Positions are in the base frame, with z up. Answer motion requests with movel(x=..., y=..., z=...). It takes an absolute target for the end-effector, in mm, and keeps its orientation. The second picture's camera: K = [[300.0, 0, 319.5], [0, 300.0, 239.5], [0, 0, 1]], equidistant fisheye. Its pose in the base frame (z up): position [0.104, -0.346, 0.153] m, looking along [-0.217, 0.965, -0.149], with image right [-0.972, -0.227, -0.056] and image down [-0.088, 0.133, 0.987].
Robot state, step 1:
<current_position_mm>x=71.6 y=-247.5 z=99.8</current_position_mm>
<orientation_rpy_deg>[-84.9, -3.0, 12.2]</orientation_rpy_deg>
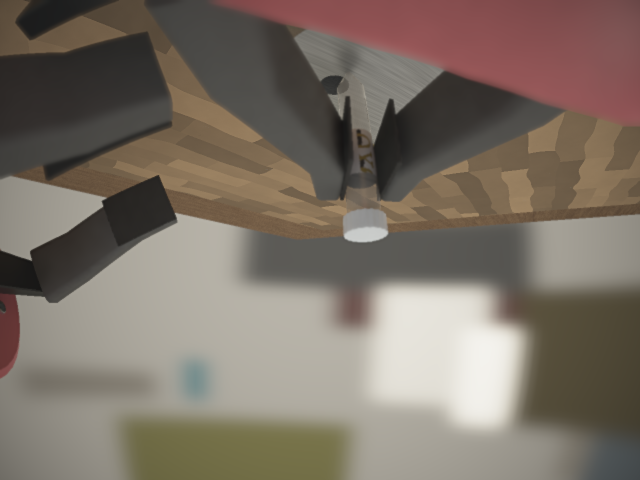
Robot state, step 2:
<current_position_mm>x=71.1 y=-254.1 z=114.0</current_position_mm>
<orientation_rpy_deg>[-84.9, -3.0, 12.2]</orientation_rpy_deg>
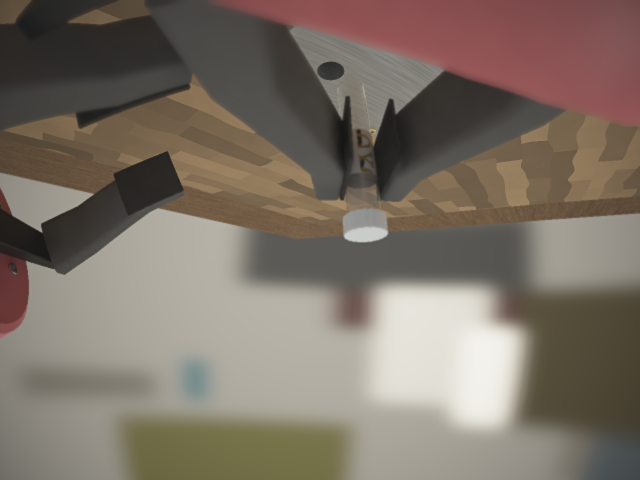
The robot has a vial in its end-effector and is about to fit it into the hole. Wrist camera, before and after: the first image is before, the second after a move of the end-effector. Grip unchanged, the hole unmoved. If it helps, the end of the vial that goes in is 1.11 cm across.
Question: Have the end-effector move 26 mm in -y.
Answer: movel(x=71.1, y=-280.1, z=114.0)

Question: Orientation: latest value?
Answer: [-84.9, -3.0, 12.2]
